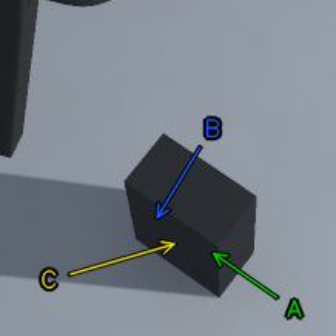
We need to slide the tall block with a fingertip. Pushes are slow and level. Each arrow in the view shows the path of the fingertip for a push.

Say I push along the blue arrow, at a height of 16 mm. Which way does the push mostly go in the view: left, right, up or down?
down

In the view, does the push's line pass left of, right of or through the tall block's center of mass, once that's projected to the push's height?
Left of it

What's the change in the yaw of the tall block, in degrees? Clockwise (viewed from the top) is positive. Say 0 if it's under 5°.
-36
